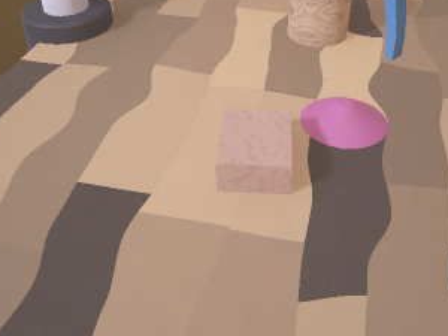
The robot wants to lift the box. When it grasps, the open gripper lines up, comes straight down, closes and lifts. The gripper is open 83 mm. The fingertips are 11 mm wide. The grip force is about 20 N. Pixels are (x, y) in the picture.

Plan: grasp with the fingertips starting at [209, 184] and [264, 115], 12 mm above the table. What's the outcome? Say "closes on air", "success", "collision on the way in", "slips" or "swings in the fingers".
success
